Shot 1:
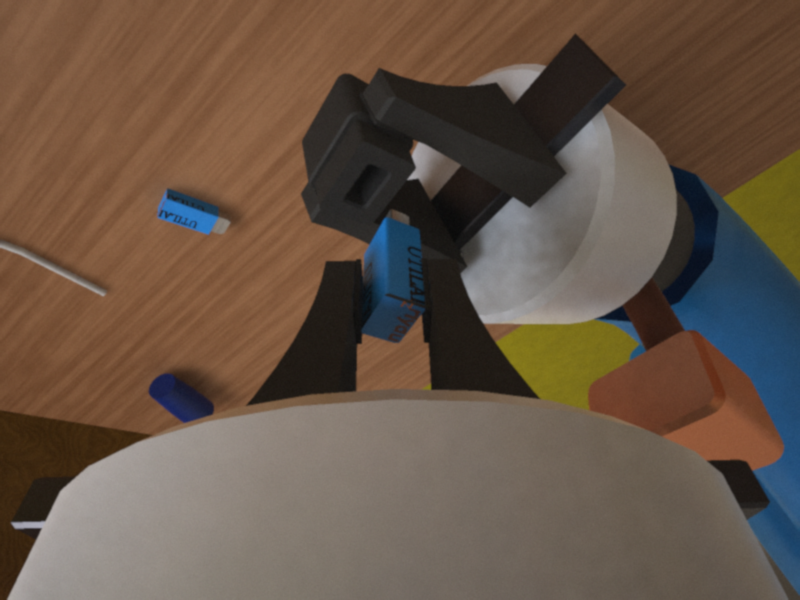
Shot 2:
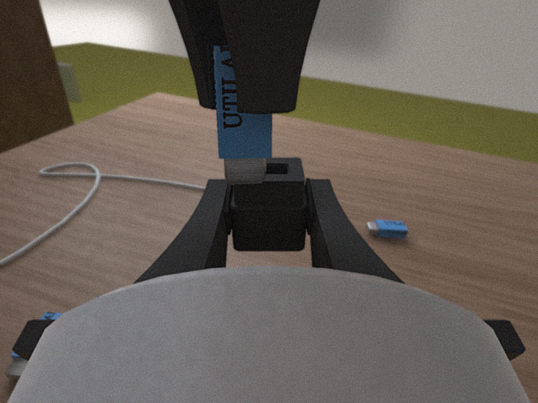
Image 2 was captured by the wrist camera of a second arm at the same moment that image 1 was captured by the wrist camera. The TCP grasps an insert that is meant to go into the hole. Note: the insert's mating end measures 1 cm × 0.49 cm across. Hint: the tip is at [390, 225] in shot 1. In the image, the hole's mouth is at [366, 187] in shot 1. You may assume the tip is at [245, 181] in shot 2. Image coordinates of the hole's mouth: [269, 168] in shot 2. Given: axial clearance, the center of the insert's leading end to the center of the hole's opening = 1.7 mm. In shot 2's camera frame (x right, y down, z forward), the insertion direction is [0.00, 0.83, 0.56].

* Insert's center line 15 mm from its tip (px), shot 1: [391, 267]
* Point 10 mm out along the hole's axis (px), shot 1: [375, 219]
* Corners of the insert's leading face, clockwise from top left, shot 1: [390, 208], [406, 215], [391, 240], [375, 234]
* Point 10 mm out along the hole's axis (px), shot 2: [269, 134]
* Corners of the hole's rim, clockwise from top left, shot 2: [250, 164], [287, 164], [288, 173], [249, 173]
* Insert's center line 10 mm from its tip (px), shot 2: [244, 141]
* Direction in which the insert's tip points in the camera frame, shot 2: [-0.01, 0.94, 0.34]
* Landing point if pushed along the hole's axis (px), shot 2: [245, 187]
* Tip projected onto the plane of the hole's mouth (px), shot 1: [389, 220]
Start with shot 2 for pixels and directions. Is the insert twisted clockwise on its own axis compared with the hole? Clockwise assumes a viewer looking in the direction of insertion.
No
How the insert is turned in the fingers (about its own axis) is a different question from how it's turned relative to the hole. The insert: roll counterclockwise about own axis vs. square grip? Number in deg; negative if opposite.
-26
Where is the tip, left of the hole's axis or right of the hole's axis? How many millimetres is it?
6.3 mm left
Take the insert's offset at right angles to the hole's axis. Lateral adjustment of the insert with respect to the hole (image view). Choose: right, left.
Right
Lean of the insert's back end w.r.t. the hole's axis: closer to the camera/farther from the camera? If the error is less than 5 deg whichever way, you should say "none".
Farther
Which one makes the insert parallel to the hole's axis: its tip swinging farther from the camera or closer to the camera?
Farther
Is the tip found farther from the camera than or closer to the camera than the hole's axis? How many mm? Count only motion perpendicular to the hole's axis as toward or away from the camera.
9.9 mm closer
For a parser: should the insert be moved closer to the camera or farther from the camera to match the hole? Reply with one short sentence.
It should be moved farther from the camera.
